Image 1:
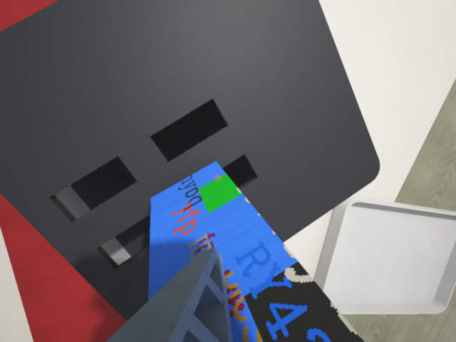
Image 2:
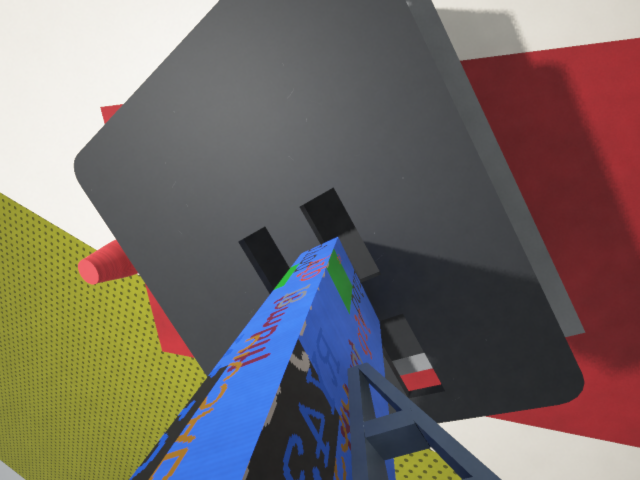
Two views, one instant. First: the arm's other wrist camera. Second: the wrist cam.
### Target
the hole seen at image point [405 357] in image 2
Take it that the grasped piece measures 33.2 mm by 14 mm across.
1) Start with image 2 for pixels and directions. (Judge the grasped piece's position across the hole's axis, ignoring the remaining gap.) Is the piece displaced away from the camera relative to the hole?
No

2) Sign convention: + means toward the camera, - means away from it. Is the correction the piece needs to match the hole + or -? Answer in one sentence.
The correction is -.

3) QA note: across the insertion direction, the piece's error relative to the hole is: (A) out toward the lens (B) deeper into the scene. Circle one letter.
A

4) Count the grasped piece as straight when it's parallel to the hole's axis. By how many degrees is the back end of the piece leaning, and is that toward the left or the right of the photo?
9°, toward the right.

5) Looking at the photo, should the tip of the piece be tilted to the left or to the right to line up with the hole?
To the right.

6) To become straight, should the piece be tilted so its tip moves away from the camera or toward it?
It should be tilted so its tip moves toward the camera.

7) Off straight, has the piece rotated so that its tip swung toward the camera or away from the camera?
Away from the camera

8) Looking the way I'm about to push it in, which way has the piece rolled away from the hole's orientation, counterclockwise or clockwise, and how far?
Clockwise, 3°.

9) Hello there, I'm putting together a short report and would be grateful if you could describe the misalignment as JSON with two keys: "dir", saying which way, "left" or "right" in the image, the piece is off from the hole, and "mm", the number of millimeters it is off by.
{"dir": "left", "mm": 28.1}

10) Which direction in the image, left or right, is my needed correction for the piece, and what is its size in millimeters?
Right, 28.1 mm

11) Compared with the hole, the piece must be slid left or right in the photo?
Right
